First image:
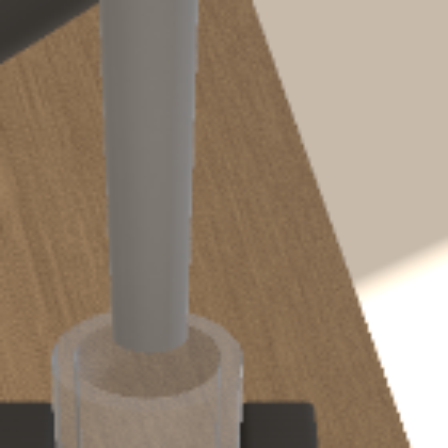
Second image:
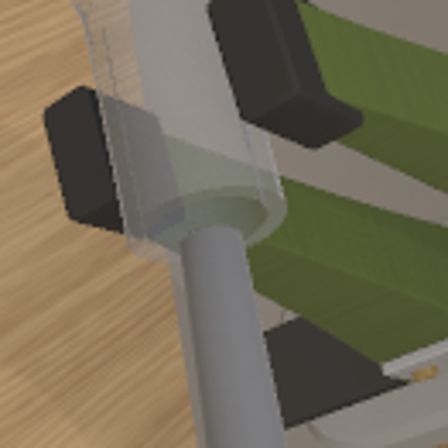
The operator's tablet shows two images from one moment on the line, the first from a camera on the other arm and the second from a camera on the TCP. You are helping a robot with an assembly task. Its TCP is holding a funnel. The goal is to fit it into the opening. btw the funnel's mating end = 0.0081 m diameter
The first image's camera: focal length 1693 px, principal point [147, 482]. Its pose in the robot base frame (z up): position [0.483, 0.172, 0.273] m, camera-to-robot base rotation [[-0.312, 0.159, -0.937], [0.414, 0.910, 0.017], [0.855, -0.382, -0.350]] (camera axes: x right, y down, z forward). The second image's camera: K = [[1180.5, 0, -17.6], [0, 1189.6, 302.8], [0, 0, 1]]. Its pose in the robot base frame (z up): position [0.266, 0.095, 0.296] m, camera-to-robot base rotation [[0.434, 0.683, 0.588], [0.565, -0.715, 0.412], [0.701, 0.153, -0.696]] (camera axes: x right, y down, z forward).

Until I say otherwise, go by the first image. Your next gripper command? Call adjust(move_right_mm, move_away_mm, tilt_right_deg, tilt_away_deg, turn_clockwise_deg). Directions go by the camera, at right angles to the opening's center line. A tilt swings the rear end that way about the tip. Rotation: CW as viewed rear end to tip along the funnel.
adjust(-0.2, -0.2, 0, -6, 0)

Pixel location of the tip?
[149, 336]

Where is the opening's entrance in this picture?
[147, 356]

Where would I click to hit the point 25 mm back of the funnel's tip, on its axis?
[148, 50]

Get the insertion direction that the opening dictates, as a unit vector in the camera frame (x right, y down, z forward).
[0.00, 0.80, 0.60]

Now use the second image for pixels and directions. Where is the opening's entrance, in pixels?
[206, 227]

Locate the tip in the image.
[210, 242]

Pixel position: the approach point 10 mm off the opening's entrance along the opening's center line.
[227, 314]

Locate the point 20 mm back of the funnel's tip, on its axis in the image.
[242, 423]

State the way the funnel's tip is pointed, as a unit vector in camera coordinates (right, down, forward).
[-0.06, -0.88, 0.47]

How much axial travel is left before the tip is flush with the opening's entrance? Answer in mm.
2.0 mm

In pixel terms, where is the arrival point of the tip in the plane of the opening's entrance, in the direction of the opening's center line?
[206, 225]

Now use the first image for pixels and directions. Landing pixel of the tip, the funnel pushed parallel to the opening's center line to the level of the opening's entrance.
[149, 355]

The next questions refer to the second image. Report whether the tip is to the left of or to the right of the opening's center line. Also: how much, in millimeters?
Right, 0.1 mm
